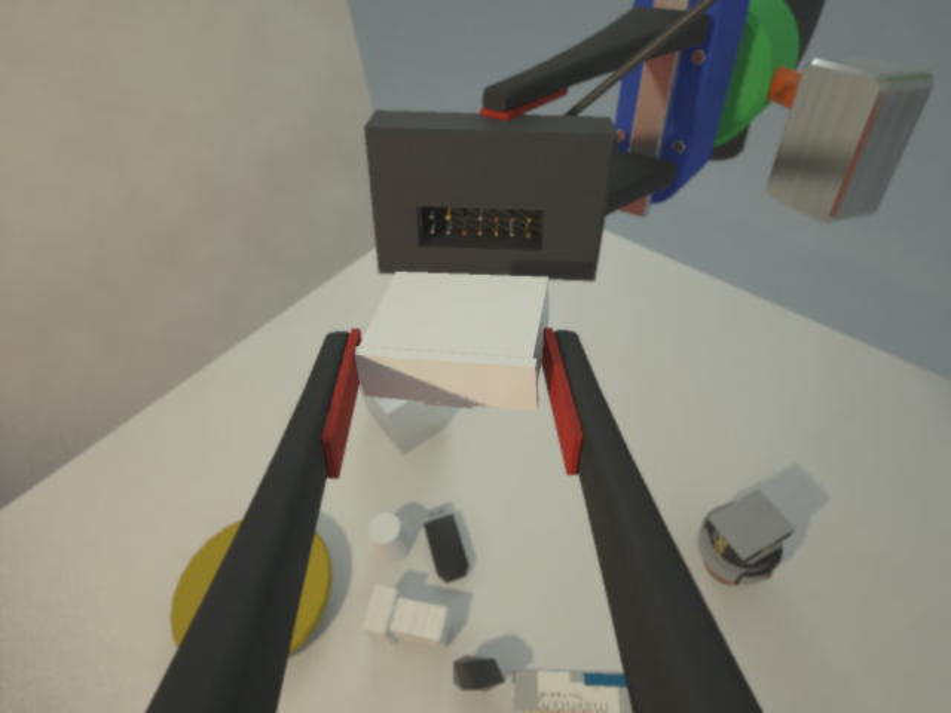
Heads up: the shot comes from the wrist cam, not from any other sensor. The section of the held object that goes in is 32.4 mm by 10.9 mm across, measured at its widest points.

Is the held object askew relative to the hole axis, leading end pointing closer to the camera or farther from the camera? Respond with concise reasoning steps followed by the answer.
If it were straight, the held object would be seen about 31° from end-on
It's seen about 40° from end-on
Its back end leans 40 - 31 = 9° farther from the camera, so its leading end points closer to the camera
Answer: Closer
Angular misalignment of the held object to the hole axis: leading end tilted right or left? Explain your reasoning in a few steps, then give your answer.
Leading end at (473, 294)
20 mm back along its center line: (451, 358)
If it were straight, that would be at (467, 350)
The difference has a component of 15.2 px left
At about 5.3 px/mm, that's 15.2 / 5.3 = 2.9 mm
Its back end leans asin(2.9 / 20) = 8° that way, so its leading end points right
Answer: Right
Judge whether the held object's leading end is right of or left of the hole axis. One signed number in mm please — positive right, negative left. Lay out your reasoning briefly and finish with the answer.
Leading end at (473, 294), hole at (480, 228)
Gap along the axis ≈ 32.5 mm
Pushed straight in, it lands at (479, 228)
Its miss has a component of 0.4 px left
Scale that way ≈ 3.87 px/mm
Offset = 0.4 / 3.87 = 0.1 mm
Answer: -0.1
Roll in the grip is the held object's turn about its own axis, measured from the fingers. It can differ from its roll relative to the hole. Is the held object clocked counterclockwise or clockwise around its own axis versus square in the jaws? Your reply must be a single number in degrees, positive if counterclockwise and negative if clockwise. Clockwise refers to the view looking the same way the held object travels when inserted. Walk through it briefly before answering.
Across its leading end, its midline runs from (401, 291) to (548, 297)
Square in the fingers, that would run from (400, 283) to (548, 305)
So it's rolled about 7° counterclockwise
Answer: 7
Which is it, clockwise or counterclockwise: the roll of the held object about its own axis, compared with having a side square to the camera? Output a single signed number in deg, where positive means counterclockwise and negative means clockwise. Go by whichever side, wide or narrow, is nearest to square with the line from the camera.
21
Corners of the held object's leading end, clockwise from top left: (396, 271), (548, 276), (549, 317), (406, 310)
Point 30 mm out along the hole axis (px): (474, 288)
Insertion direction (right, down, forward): [0.05, -0.61, 0.79]
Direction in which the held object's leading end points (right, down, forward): [0.20, -0.69, 0.70]
